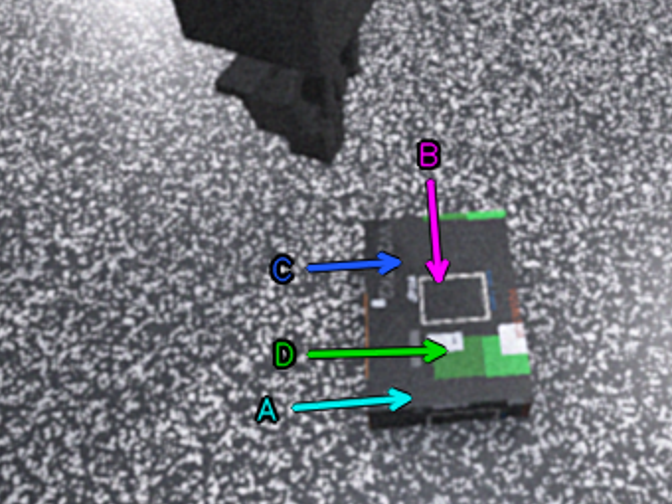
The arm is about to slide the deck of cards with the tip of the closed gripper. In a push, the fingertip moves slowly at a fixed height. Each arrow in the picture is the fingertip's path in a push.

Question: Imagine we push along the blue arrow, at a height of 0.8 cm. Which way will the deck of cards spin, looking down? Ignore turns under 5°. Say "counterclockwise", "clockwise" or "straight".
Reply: clockwise
